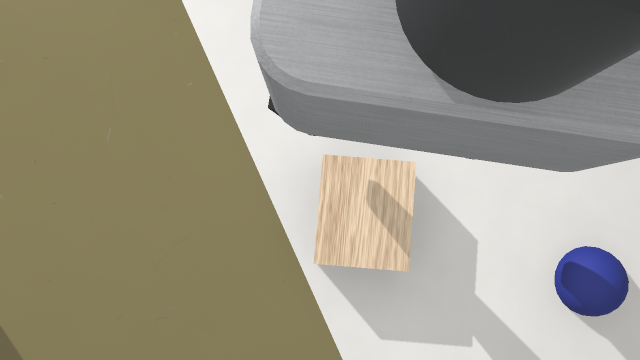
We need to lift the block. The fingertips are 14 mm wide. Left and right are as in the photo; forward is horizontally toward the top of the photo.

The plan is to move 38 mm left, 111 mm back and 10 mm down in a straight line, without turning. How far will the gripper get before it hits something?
All the way
